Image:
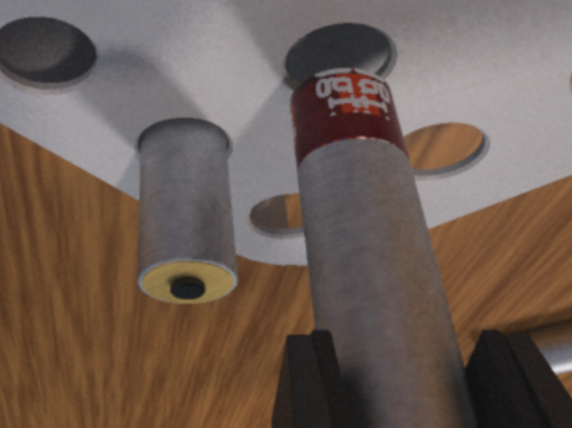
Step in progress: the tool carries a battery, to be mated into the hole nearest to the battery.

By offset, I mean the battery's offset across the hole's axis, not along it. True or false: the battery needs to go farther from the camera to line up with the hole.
False

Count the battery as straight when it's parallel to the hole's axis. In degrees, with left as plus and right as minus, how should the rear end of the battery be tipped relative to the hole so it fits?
-3°

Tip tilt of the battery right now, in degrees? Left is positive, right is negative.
-3°

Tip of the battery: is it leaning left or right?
Right.

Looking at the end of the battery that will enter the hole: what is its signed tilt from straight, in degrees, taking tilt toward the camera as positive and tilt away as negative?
-2°

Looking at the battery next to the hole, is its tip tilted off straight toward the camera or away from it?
Its tip is tilted off away from the camera.

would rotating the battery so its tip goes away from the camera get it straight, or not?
no

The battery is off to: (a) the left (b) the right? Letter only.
a
